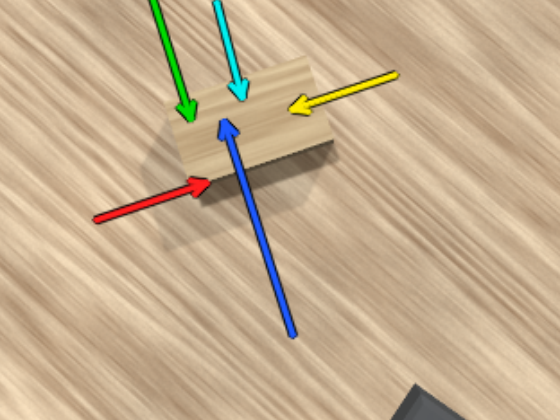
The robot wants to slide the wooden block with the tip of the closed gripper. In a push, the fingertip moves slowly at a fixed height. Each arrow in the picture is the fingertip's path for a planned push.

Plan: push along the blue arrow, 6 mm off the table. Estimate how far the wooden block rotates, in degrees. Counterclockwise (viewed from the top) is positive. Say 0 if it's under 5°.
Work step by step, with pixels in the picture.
The push goes from (293, 335) to (224, 121).
In the picture, it goes mostly up.
The center of mass is at (250, 123).
The push's line passes left of the center of mass.
Pushing up, left of the center of mass, turns it clockwise.
Answer: -32
